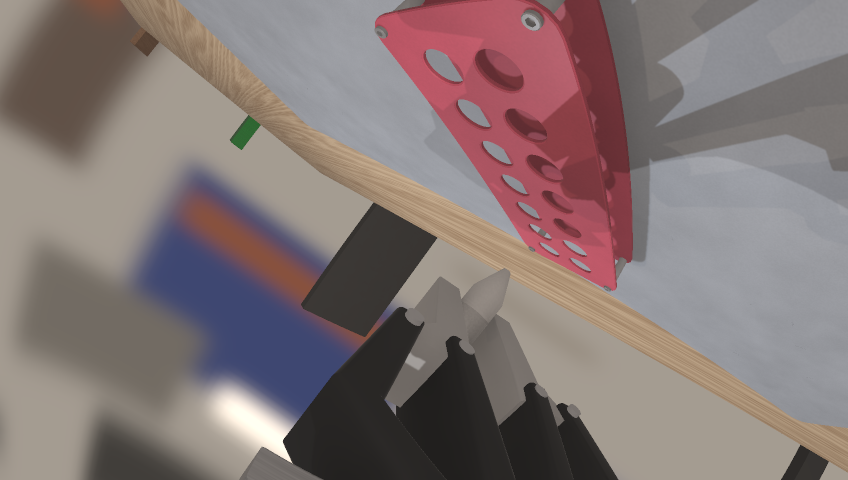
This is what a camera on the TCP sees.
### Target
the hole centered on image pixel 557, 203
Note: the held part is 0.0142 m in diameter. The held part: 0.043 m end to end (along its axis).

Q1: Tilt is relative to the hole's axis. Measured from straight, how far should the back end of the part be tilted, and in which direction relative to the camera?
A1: 10°, away from the camera
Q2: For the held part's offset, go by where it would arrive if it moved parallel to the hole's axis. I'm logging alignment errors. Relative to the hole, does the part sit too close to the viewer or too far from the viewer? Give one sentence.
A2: It sits too far from the viewer.
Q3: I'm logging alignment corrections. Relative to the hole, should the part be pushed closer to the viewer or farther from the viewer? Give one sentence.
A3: It should be pushed closer to the viewer.
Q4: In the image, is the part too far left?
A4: Yes
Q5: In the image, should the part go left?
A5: No
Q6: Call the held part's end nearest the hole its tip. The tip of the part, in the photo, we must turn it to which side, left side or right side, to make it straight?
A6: left
